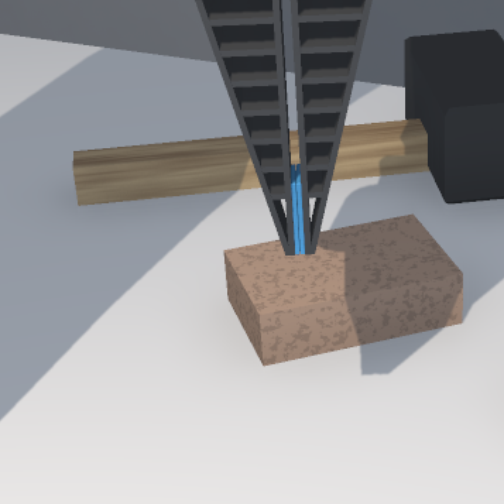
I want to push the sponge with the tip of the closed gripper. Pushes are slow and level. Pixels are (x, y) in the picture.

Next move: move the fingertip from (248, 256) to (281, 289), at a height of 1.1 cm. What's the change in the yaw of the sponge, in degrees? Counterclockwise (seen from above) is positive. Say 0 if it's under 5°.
20
